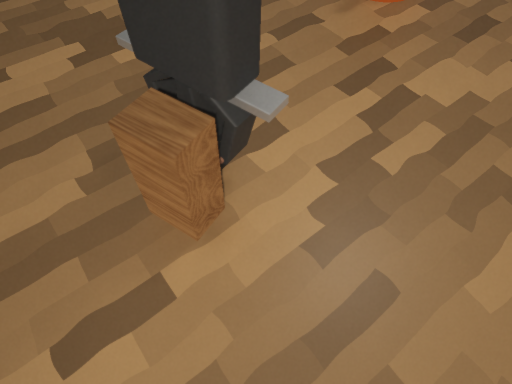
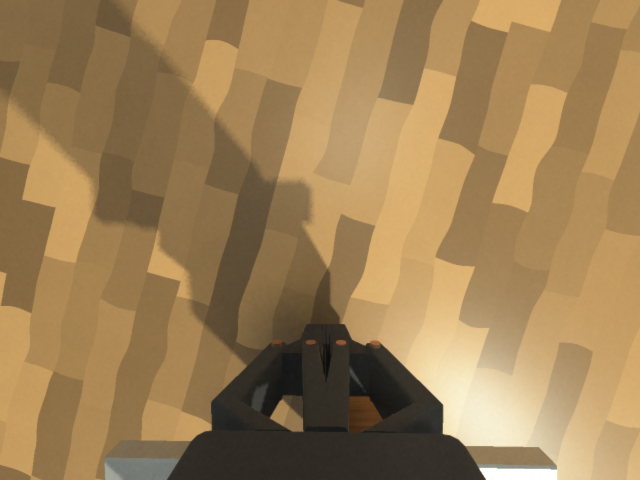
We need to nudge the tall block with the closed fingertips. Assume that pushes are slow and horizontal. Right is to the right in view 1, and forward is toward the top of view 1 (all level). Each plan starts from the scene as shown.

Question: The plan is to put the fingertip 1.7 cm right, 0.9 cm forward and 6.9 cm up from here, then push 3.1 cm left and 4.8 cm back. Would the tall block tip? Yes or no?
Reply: Yes

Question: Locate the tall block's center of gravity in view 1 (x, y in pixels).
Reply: [176, 172]

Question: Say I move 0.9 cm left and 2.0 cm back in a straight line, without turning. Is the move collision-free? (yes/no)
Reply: no

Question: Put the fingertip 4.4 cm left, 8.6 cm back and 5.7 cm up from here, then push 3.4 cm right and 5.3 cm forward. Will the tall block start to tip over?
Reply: Yes.

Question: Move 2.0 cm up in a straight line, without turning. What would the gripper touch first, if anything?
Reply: Nothing

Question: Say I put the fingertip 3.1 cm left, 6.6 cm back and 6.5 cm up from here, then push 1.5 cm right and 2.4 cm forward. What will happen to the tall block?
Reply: It starts to tip over.

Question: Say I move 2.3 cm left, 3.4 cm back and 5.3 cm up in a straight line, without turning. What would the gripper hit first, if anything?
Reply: The tall block

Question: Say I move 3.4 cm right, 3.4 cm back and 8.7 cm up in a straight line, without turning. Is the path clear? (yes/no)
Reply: yes

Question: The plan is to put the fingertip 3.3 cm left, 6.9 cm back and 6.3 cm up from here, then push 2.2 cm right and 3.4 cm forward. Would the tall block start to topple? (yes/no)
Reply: yes
